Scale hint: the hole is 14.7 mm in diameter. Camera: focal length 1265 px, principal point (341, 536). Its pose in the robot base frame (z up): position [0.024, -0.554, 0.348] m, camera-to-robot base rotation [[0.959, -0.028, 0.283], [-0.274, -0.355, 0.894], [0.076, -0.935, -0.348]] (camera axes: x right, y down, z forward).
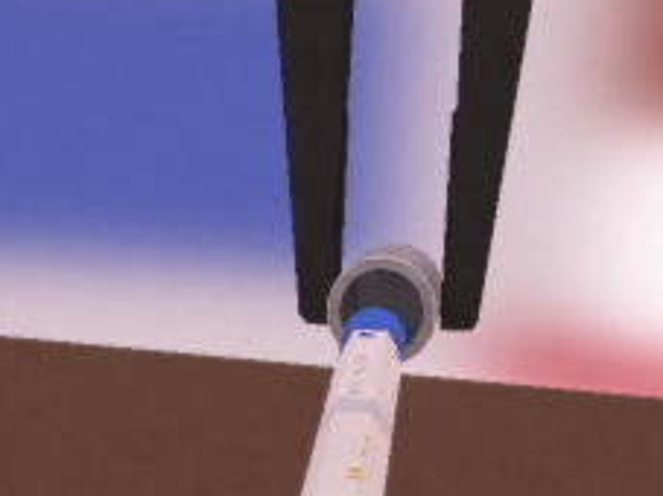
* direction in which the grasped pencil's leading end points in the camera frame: [0.09, -0.48, 0.87]

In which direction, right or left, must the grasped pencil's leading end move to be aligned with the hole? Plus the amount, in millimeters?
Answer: 0.0 mm
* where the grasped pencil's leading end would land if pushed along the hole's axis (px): (381, 326)

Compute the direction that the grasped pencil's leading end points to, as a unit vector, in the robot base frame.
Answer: [0.35, 0.92, 0.16]
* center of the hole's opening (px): (381, 311)
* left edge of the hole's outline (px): (339, 311)
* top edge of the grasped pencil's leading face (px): (374, 311)
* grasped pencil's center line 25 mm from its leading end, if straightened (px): (358, 360)

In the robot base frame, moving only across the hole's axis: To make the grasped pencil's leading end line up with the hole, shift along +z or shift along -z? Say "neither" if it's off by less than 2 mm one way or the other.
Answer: +z

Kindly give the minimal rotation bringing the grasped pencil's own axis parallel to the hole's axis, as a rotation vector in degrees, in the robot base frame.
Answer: [-11, 4, -2]

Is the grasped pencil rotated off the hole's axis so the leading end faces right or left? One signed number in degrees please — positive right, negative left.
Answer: -1

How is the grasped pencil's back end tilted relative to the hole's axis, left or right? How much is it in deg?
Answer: right, 1 degree
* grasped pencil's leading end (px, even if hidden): (374, 335)
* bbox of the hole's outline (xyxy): [339, 269, 423, 354]
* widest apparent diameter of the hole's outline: 85 px
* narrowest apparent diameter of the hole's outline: 84 px

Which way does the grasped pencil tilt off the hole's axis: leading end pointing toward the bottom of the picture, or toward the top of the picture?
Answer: up

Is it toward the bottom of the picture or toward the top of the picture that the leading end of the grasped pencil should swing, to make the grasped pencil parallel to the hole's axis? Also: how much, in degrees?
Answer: down, 12 degrees

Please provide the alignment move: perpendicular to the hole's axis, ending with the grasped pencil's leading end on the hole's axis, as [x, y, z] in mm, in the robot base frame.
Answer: [-0.1, 0.2, 2.4]
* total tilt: 12 degrees
